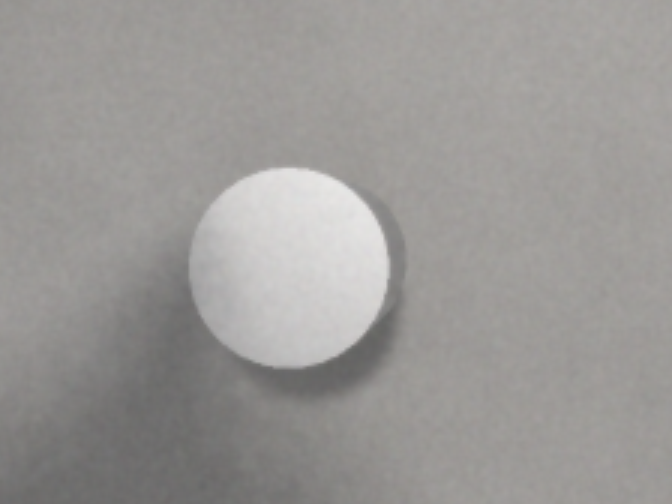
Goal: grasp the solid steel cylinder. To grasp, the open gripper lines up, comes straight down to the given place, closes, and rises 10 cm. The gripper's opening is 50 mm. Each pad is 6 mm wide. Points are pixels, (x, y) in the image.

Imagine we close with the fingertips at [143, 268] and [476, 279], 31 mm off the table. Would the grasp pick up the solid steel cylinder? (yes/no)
yes
